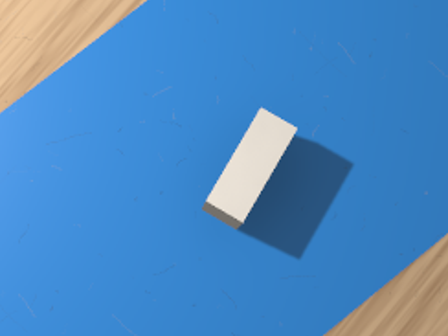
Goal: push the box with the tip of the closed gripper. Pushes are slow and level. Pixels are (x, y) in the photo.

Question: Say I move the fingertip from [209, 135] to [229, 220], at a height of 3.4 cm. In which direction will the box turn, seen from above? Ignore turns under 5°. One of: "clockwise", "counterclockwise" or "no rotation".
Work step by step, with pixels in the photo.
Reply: In the photo, it goes mostly down.
The center of mass is at [248, 169].
The push's line passes left of the center of mass.
Pushing down, left of the center of mass, turns it counterclockwise.
Answer: counterclockwise
